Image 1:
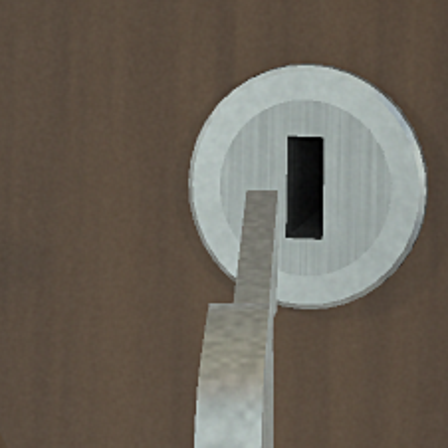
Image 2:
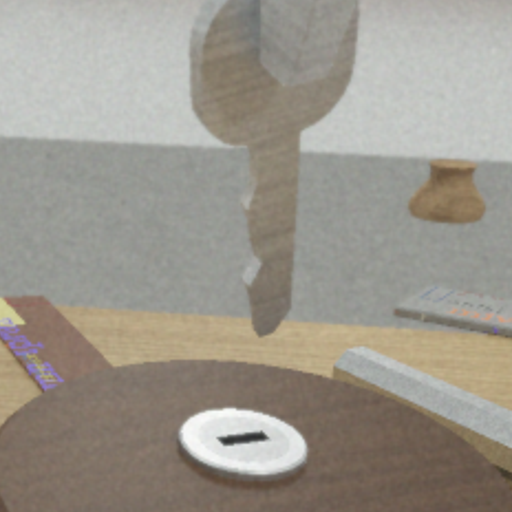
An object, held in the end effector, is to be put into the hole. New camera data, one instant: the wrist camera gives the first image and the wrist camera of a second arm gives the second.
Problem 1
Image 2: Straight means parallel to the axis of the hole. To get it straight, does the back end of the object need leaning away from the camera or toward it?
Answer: Away from the camera
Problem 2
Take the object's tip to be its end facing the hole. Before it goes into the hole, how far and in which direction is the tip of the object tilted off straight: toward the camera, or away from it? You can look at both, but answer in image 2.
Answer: 15° away from the camera
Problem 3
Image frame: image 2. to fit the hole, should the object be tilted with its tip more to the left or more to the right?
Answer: left
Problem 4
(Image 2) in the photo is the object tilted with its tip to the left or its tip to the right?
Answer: right
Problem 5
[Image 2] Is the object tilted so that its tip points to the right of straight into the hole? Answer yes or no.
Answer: yes
